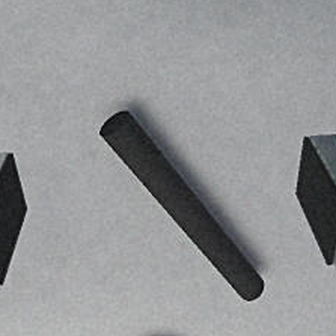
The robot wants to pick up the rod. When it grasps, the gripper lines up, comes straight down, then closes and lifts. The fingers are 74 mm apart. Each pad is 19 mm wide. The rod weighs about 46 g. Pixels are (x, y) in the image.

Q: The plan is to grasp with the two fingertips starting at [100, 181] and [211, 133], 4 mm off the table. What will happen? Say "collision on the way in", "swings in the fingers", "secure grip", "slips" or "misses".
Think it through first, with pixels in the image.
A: Way in: clear.
The fingers overlap it by 16 mm from their tips.
Width at the pads: 20 mm
Once gripped, the pads press on it head-on.
Weight: about 46 g
Center of mass: [191, 216], 48 mm horizontally from the middle of where it's gripped
The pads can hold that.
Answer: secure grip
